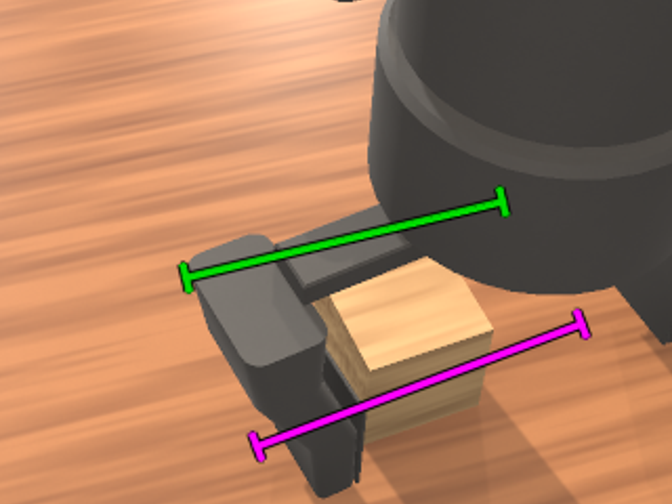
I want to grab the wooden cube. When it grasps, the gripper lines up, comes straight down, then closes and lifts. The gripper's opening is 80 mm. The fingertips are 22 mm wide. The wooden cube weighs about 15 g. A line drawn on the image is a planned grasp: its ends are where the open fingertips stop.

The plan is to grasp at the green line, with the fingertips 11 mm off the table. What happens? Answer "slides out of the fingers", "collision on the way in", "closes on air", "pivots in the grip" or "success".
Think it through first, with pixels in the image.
Open fingertips: [186, 277] and [502, 201]
Way in: clear.
Between the pads: nothing. They close 7 mm to the side of it.
Answer: closes on air
